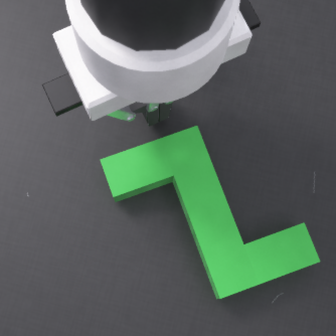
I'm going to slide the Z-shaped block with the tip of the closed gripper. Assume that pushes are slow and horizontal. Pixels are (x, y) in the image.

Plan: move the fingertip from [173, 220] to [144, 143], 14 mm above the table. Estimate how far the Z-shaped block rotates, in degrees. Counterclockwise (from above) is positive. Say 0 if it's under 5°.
-14
